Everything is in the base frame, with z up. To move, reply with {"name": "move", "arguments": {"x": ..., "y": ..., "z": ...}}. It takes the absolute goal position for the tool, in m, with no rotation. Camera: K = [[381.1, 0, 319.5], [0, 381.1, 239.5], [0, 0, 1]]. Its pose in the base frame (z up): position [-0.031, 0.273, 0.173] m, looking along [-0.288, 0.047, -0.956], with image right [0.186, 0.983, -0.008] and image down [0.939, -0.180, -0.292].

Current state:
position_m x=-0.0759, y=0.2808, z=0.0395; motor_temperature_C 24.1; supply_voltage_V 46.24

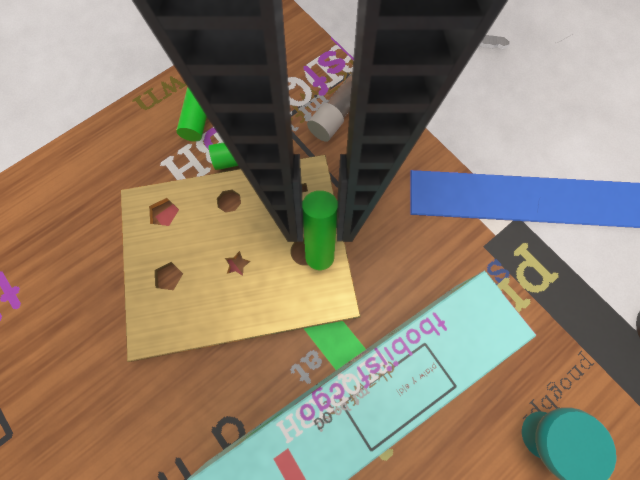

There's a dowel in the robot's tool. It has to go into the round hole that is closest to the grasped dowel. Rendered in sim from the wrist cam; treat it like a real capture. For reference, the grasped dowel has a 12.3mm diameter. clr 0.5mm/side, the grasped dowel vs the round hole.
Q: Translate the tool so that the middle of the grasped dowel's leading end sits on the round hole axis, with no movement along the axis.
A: {"name": "move", "arguments": {"x": -0.0817, "y": 0.2750, "z": 0.0395}}
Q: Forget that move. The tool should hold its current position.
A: {"name": "move", "arguments": {"x": -0.0759, "y": 0.2808, "z": 0.0395}}
